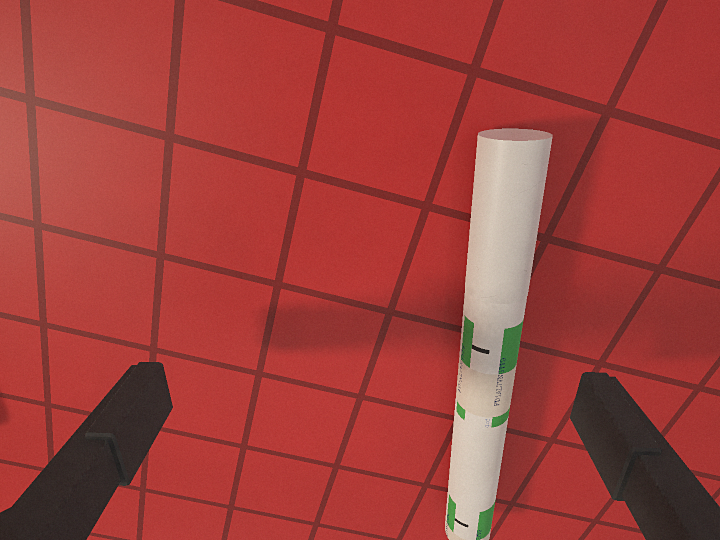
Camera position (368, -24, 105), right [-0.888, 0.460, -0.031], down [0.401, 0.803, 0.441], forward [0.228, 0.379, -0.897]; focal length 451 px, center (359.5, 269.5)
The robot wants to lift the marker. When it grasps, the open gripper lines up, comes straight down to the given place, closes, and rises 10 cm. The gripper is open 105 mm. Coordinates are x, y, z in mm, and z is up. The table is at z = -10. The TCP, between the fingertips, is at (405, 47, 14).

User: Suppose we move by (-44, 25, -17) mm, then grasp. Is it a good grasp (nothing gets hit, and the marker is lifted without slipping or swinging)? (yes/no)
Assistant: yes

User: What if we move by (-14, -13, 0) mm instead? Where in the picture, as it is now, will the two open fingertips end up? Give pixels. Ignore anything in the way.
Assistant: (180, 329) and (617, 338)

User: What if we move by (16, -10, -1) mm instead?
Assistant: (98, 376) and (501, 386)
